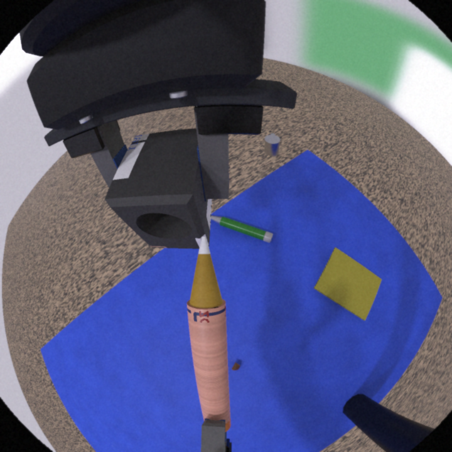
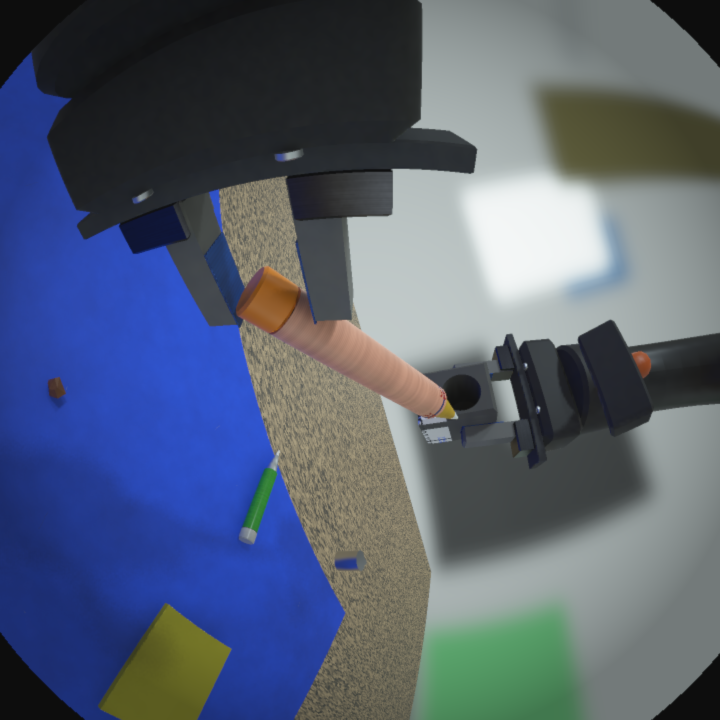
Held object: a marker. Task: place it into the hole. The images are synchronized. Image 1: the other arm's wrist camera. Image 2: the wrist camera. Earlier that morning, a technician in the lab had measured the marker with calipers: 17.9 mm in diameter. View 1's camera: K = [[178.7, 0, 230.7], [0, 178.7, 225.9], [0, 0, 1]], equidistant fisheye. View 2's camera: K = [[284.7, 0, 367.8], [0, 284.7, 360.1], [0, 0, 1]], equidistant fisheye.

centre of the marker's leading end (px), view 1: (203, 236)
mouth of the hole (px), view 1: (163, 227)
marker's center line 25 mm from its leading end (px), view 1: (205, 291)
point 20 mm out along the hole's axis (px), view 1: (157, 272)
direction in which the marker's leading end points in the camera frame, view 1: [-0.02, -1.00, 0.08]
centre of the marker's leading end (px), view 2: (456, 417)
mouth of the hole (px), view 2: (461, 392)
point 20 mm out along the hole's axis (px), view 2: (458, 376)
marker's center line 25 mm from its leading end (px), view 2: (436, 405)
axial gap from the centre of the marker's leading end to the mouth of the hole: 2 mm
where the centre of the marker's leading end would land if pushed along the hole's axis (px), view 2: (456, 418)
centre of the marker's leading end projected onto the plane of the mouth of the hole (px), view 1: (204, 232)

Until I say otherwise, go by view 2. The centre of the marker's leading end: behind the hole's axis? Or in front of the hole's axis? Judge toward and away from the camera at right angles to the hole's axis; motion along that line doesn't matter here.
in front

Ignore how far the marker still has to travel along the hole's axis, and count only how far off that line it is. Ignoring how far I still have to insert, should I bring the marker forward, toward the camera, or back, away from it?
I should bring it back.

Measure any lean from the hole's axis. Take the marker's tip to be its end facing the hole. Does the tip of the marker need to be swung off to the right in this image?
No.

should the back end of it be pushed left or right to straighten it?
right

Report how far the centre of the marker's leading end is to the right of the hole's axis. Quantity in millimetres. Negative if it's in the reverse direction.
-5

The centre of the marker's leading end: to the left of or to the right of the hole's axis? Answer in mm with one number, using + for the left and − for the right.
+5

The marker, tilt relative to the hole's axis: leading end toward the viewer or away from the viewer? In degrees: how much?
1° away

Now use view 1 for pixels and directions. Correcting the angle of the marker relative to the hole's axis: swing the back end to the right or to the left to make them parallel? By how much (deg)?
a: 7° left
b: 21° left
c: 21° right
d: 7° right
a

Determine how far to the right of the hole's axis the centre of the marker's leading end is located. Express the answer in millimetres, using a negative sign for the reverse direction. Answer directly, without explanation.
+18

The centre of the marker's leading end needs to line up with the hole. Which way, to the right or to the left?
left
